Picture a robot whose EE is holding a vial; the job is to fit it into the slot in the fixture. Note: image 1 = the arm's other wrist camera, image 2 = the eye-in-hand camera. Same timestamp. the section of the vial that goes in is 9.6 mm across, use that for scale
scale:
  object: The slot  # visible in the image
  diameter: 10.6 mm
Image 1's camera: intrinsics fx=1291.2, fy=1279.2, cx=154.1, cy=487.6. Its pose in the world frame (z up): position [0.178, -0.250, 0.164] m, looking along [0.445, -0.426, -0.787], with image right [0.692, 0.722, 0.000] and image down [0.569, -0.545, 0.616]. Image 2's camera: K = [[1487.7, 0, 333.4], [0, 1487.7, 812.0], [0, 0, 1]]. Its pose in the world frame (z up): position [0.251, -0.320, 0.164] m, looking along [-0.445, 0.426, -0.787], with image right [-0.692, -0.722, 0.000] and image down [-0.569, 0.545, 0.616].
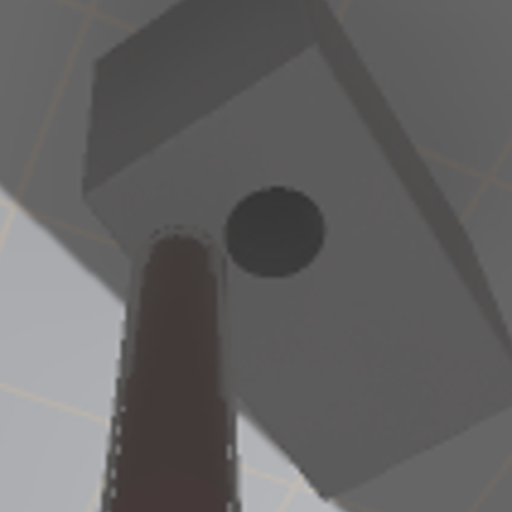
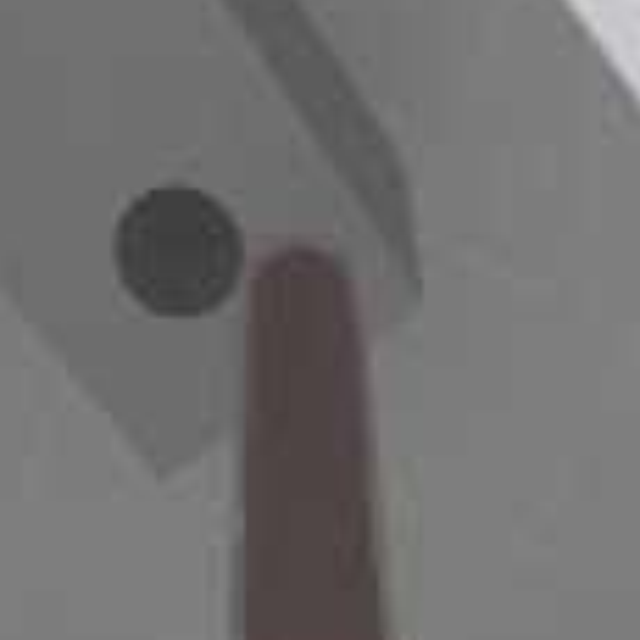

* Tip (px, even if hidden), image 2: [301, 288]
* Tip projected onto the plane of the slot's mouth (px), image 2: [303, 255]
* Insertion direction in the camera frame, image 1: [0.00, -0.62, 0.79]
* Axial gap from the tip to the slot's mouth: 7.8 mm
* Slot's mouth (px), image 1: [274, 233]
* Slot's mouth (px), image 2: [178, 254]
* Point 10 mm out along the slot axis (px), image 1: [282, 279]
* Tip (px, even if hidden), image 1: [179, 268]
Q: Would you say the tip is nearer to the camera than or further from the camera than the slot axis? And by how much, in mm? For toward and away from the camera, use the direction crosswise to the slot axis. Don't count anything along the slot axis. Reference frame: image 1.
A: 1.3 mm nearer
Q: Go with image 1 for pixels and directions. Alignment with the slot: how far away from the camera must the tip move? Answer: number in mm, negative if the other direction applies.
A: 1.3
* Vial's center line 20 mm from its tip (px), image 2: [305, 428]
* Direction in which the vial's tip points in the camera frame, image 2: [-0.03, -0.72, 0.69]
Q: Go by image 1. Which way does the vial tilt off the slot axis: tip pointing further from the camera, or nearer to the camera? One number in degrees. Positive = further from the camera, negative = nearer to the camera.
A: 8
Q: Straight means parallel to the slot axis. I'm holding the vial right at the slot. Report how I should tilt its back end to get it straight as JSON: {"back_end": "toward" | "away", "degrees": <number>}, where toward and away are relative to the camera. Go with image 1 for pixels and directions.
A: {"back_end": "away", "degrees": 8}
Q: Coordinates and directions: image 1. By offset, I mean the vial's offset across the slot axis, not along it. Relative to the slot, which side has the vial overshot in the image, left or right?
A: Left
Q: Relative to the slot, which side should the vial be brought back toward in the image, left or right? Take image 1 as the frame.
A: Right
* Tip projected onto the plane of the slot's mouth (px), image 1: [178, 232]
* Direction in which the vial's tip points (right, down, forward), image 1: [0.03, -0.50, 0.86]
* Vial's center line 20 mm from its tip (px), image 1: [176, 349]
